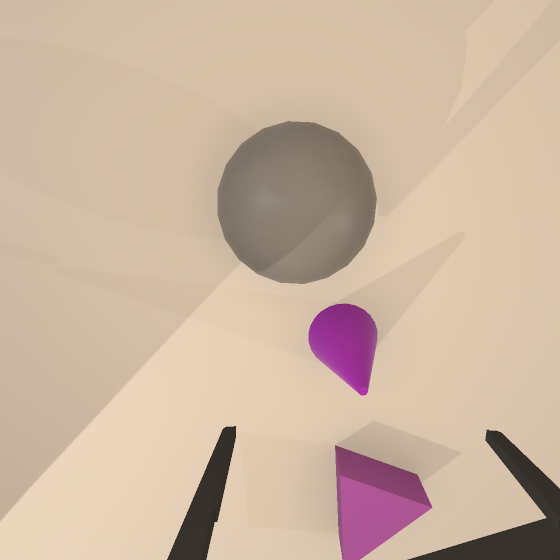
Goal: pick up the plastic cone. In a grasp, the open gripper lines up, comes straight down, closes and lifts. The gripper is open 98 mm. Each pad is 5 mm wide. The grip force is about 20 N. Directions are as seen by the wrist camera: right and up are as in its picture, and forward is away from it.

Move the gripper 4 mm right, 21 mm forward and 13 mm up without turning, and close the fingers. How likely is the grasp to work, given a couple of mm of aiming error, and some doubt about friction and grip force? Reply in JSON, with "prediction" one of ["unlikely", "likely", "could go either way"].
{"prediction": "could go either way"}

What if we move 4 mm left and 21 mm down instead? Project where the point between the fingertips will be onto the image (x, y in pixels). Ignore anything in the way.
(348, 485)

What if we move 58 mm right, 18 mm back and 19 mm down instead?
(537, 510)

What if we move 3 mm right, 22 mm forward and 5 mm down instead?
(354, 424)

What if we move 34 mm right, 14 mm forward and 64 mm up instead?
(431, 272)

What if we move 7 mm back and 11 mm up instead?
(363, 411)

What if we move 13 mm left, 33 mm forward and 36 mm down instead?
(318, 479)

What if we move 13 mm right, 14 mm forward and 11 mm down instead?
(383, 444)

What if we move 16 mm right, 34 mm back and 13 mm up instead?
(436, 436)
